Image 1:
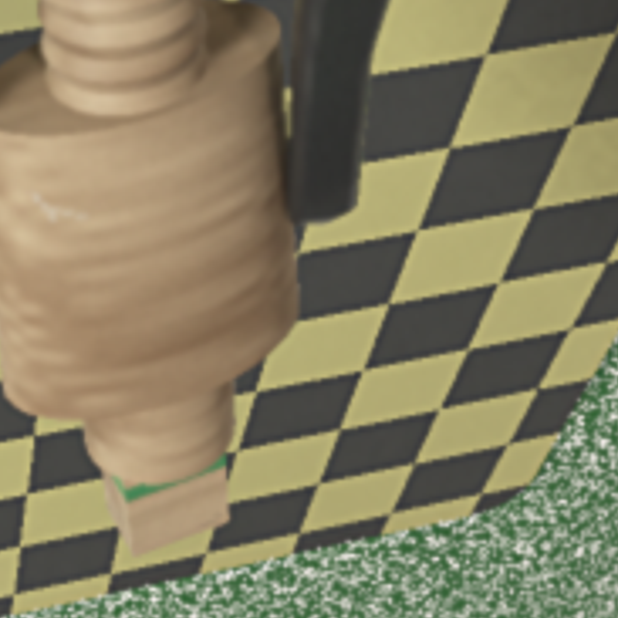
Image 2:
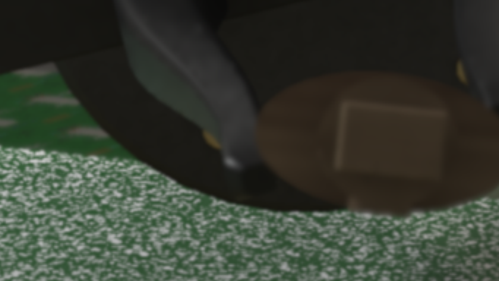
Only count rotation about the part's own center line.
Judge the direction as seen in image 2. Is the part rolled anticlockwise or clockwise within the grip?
Clockwise
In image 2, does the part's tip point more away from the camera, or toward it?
Toward
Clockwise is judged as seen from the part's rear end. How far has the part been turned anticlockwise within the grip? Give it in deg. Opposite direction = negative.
20
